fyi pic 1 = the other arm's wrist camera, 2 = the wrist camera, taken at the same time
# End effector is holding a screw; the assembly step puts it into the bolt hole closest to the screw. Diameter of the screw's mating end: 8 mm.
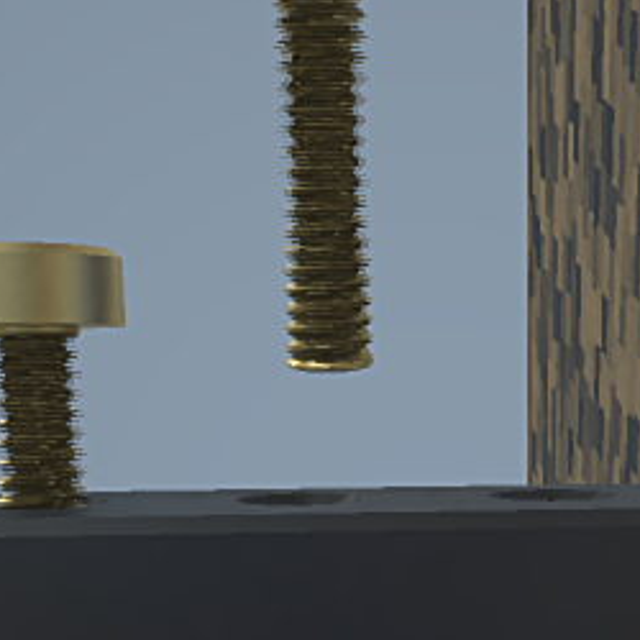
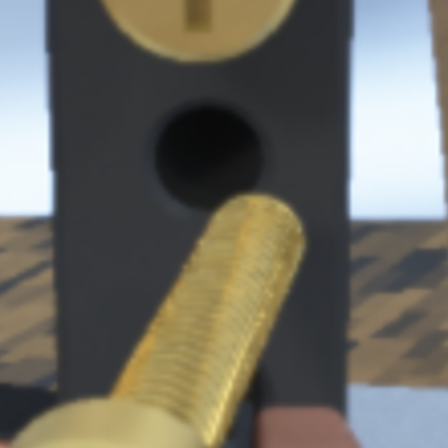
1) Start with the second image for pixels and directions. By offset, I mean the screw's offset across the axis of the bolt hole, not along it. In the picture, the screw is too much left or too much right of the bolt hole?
Too much right
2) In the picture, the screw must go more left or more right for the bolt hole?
More left
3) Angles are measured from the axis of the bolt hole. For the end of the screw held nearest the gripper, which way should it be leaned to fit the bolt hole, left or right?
right
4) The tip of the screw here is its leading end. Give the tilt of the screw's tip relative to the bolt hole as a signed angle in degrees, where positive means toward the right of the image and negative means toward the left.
+9°
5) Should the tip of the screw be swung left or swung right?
It should be swung left.
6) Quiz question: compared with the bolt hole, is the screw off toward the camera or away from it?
Away from it
